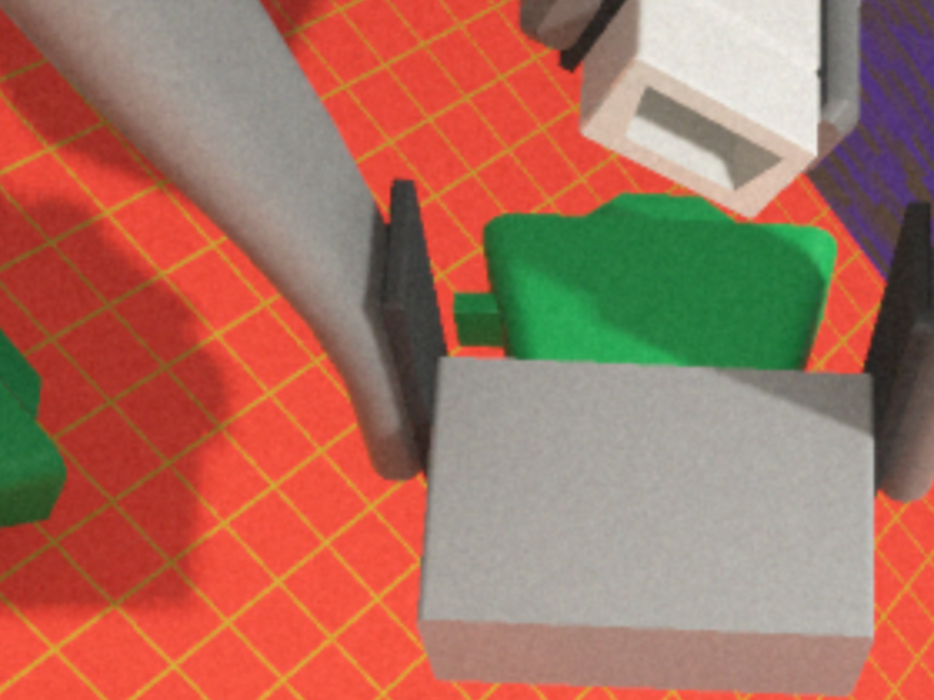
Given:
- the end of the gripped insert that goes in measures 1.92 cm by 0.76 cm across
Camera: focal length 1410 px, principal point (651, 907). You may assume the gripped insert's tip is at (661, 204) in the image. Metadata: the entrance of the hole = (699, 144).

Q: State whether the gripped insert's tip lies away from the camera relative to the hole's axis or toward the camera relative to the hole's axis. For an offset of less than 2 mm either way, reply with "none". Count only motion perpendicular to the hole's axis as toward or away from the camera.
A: Toward

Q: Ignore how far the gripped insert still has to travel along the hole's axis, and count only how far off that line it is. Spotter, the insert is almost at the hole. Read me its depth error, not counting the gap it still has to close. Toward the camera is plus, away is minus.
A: +2.6 mm

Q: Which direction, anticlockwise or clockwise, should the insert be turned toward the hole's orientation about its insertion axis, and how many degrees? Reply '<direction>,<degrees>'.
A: clockwise,31

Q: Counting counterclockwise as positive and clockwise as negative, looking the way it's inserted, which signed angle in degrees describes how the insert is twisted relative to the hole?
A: 31°
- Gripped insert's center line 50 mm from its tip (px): (646, 611)
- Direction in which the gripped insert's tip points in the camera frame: [0.03, -0.97, 0.23]
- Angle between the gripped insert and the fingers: 90°
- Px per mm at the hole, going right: 8.5
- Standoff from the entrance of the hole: 10.6 mm
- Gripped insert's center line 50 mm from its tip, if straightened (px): (646, 610)
